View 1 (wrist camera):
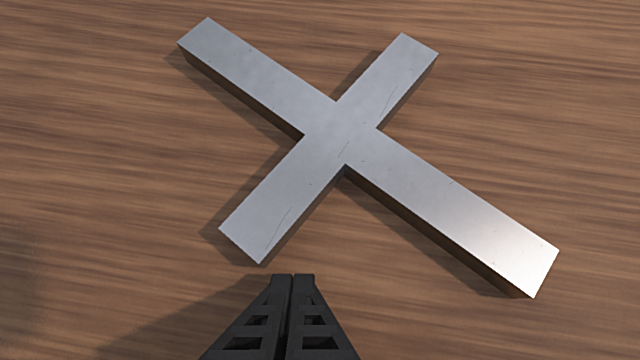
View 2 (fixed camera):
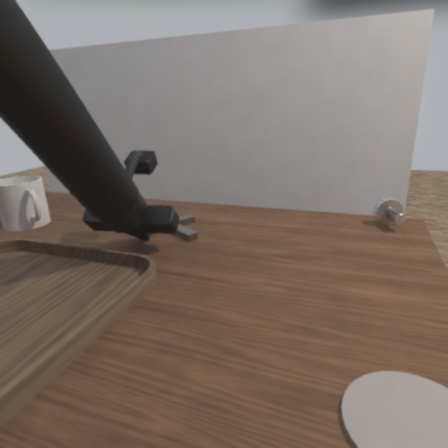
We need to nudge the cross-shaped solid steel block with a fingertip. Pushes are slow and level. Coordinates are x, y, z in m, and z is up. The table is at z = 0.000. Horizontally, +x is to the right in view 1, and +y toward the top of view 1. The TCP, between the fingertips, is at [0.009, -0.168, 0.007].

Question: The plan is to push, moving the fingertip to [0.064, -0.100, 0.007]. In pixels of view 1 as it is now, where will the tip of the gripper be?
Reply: [435, 116]

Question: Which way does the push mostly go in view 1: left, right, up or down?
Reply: up

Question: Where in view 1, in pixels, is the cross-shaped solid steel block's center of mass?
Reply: [339, 139]

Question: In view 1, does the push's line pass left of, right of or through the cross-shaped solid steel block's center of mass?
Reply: Right of it

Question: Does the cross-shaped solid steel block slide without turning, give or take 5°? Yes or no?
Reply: No

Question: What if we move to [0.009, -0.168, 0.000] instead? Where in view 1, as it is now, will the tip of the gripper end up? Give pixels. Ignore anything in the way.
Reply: [295, 294]
